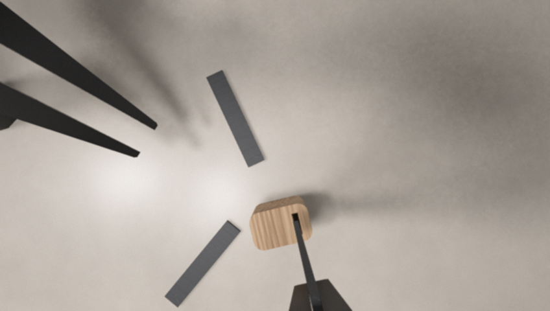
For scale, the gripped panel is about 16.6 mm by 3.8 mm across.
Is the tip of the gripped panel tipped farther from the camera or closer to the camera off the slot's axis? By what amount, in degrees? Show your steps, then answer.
If it were straight, the gripped panel would be seen about 17° from end-on
It's seen about 20° from end-on
Its back end leans 20 - 17 = 3° farther from the camera, so its tip points closer to the camera
=> 3° closer

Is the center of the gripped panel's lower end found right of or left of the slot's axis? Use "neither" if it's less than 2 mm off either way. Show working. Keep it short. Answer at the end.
Tip at (297, 232), slot at (297, 224)
Gap along the axis ≈ 20.1 mm
Pushed straight in, it lands at (296, 224)
Its miss has a component of 1.2 px left
Scale that way ≈ 1.25 px/mm
Offset = 1.2 / 1.25 = 1.0 mm
=> neither

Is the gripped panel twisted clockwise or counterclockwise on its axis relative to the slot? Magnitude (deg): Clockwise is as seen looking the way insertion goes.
1° clockwise

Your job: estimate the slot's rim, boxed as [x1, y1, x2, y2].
[291, 212, 303, 235]

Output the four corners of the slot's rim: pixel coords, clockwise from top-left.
(291, 214), (297, 212), (303, 234), (296, 235)

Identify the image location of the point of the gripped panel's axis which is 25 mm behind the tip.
(301, 245)
